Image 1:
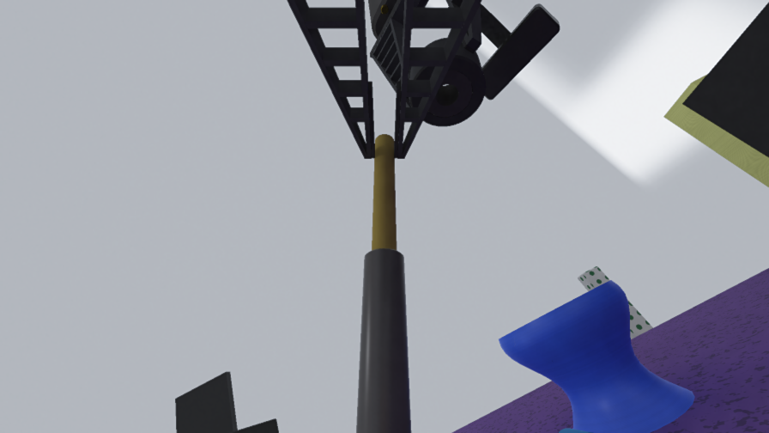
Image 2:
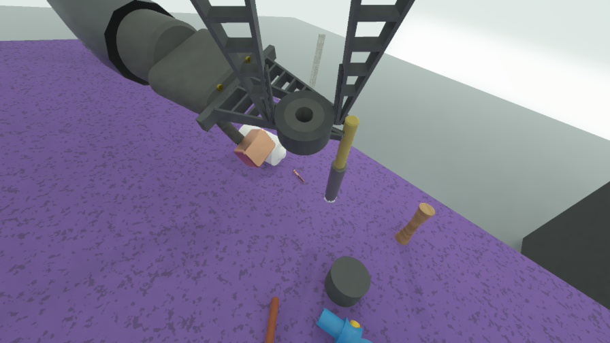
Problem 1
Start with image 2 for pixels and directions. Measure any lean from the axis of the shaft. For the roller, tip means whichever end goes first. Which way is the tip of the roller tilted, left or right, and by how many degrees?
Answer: Left, 2 degrees
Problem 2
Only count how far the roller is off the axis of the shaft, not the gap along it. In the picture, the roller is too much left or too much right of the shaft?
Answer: Too much left
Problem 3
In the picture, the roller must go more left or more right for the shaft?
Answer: More right
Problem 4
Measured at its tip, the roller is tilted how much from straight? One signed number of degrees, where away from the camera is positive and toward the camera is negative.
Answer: +5°
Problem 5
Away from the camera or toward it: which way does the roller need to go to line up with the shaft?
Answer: away
